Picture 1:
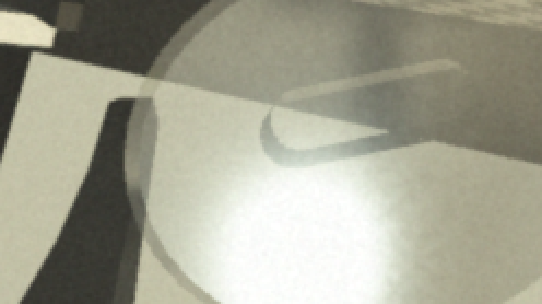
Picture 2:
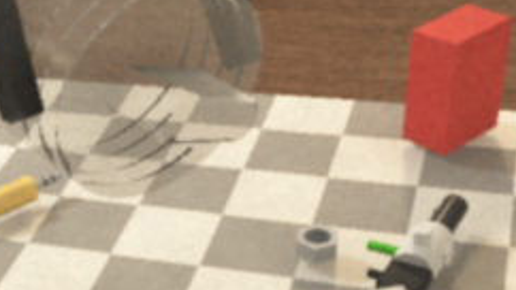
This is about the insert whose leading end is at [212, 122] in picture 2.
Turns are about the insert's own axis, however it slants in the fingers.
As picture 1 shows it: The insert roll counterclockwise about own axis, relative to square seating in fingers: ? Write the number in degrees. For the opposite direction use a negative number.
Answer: 12
